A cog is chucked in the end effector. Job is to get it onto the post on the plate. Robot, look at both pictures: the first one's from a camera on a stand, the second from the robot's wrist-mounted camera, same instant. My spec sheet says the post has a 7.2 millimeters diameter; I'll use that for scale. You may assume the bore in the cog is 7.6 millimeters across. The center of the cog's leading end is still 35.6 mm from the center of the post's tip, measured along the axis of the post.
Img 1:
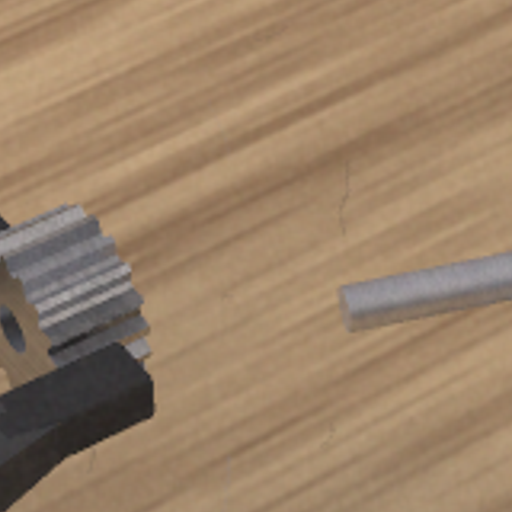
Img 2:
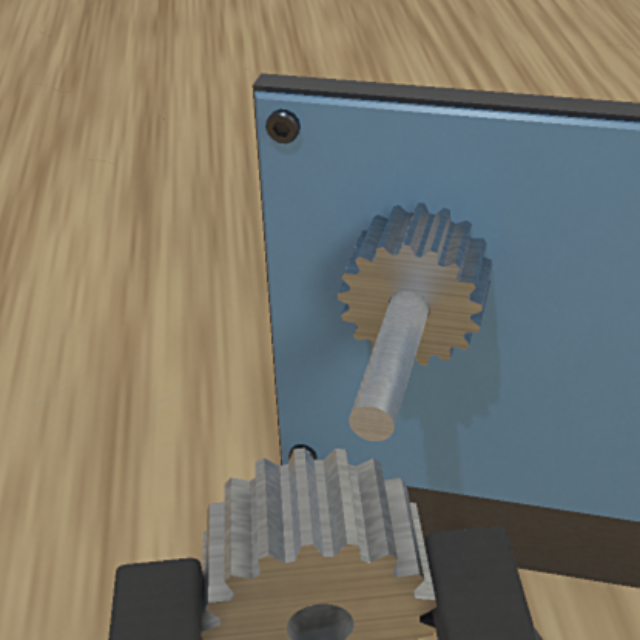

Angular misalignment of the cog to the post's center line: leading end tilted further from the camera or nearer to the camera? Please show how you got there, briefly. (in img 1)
If it were straight, the cog would be seen about 83° from end-on
It's seen about 69° from end-on
Its tail end leans 83 - 69 = 14° nearer to the camera, so its leading end points further from the camera
Answer: further

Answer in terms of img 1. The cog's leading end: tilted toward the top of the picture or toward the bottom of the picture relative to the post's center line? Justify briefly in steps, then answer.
Leading end at (102,288)
10 mm back along its center line: (41,315)
If it were straight, that would be at (33,302)
The difference has a component of 15.3 px toward the bottom of the picture
At about 7.08 px/mm, that's 15.3 / 7.08 = 2.2 mm
Its tail end leans asin(2.2 / 10) = 13° that way, so its leading end points toward the top of the picture
Answer: up

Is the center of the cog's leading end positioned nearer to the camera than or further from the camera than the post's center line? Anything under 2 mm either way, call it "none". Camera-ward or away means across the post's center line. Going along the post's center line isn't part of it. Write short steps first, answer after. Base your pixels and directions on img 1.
Img 1: leading end at (102,288), post at (344,309)
Img 2: leading end at (311,528), post at (371,423)
Let g be the gap along the axis, d the offset away from img 1's camera, and s the offset downward in img 1
s ≈ -10.0 mm
In img 1 it looks 33.1 mm out along the axis: 0.98 g + 0.18 d = 33.1
In img 2 it looks -3.1 mm across the axis (right is positive): -0.53 d + 0.85 s = -3.1
Solving: g = 35.6 mm, d = -10.2 mm
Answer: nearer
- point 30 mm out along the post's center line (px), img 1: (145,350)
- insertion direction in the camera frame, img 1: [0.95, -0.18, 0.25]
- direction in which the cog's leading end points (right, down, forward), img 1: [0.80, -0.35, 0.48]
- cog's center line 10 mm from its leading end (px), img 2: (317,592)
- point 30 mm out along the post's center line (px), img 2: (323,571)
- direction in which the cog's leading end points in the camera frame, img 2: [-0.09, -0.54, 0.83]
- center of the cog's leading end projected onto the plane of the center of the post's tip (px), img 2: (372,352)
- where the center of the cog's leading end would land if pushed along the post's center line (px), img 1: (343,240)
